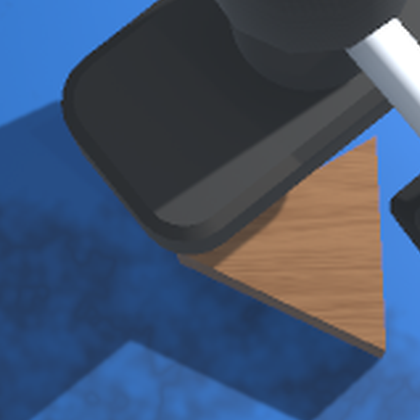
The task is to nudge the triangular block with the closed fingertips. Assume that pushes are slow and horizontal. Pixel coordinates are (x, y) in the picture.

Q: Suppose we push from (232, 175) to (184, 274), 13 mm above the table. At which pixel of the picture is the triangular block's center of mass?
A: (311, 251)

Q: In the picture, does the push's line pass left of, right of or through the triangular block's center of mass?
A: Left of it

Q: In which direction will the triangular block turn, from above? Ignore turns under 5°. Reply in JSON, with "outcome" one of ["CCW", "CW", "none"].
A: {"outcome": "CCW"}
